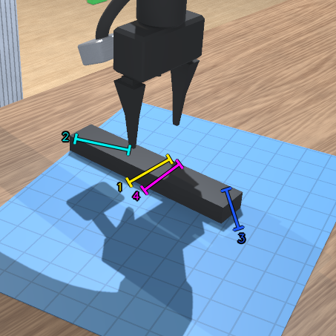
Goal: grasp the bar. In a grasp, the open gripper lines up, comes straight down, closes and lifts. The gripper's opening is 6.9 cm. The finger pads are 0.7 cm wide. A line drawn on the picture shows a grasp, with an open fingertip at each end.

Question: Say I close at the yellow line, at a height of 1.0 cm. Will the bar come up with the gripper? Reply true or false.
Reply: true
